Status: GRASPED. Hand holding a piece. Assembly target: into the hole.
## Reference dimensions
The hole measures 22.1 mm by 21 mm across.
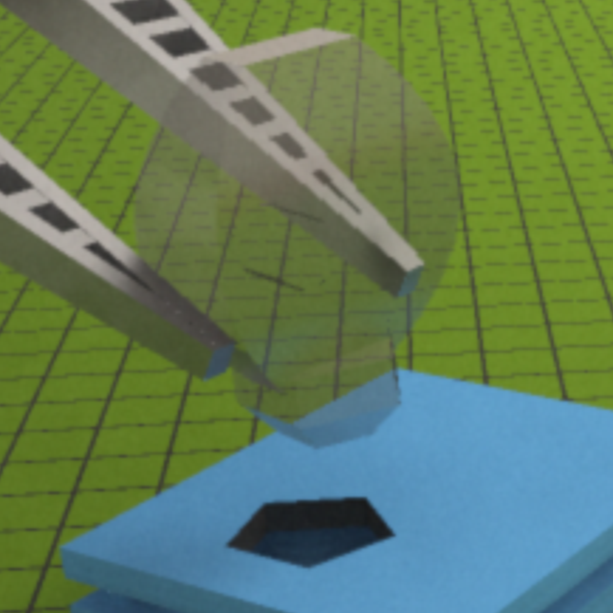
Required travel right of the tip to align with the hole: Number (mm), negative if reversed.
-3.6

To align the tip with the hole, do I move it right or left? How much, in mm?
Left, 3.6 mm

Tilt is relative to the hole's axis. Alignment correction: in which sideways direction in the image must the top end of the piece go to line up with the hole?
Right

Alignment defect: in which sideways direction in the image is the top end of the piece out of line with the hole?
Left

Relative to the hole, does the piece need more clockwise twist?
No.

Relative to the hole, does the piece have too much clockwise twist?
Yes.

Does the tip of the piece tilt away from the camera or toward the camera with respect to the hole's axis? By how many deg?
Away, 2 degrees

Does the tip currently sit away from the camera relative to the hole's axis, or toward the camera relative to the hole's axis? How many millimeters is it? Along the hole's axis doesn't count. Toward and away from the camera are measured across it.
Away, 4.3 mm

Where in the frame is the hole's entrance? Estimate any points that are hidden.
(312, 529)

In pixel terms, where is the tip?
(329, 427)

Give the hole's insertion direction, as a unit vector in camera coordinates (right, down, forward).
[0.03, 0.89, 0.46]

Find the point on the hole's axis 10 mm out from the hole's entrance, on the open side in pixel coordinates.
(304, 459)

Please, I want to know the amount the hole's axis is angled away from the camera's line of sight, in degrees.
65 degrees

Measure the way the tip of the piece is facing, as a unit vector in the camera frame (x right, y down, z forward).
[0.05, 0.87, 0.50]

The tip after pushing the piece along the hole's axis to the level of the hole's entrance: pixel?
(338, 512)

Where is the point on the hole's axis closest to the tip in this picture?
(303, 442)
